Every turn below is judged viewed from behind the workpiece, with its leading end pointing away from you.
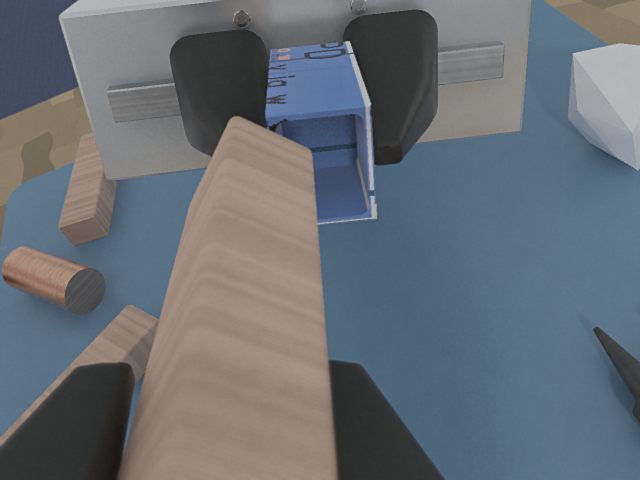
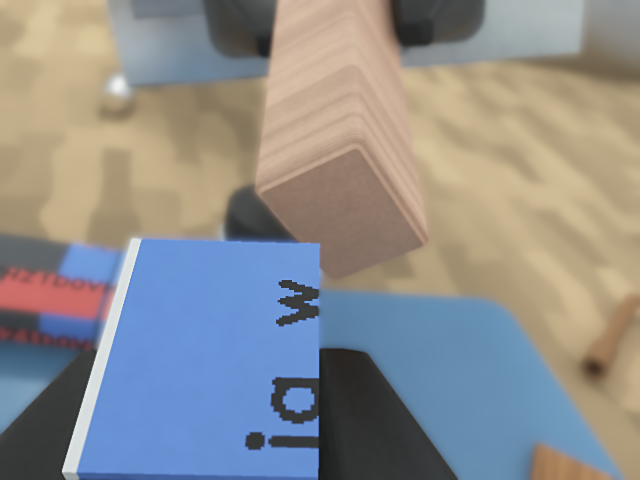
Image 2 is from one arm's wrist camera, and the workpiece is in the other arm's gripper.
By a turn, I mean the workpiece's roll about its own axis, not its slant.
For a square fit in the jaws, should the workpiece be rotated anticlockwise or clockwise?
Anticlockwise

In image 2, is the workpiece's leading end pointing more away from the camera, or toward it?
Toward
